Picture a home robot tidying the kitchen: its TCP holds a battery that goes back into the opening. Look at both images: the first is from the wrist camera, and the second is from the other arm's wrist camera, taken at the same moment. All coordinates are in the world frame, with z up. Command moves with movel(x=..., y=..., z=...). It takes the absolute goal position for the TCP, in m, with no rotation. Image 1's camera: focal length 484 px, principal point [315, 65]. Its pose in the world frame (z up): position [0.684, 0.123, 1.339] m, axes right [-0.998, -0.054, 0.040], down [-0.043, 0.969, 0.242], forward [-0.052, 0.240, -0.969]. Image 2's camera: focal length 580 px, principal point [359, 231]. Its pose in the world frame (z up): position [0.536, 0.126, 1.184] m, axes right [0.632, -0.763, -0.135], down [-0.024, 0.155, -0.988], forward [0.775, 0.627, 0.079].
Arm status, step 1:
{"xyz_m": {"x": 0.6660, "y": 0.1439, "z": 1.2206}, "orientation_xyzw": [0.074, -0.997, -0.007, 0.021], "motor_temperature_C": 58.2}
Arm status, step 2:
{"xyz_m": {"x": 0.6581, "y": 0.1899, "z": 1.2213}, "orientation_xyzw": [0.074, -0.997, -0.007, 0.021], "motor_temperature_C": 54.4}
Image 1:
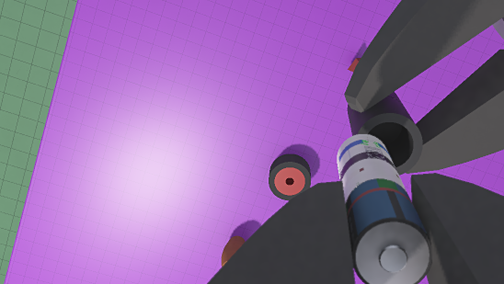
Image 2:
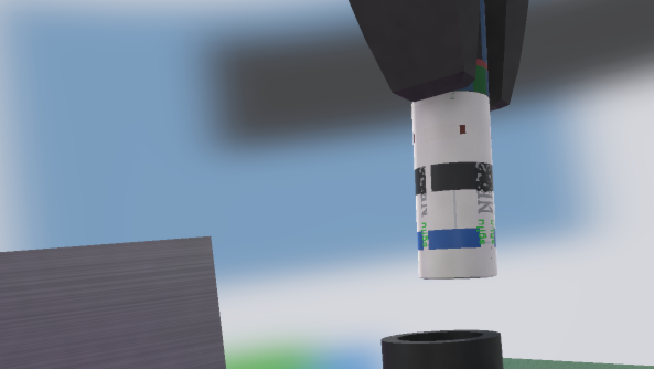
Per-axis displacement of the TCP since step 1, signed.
{"x": -0.0079, "y": 0.0460, "z": 0.0007}
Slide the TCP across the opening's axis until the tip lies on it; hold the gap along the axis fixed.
movel(x=0.6470, y=0.1890, z=1.2218)
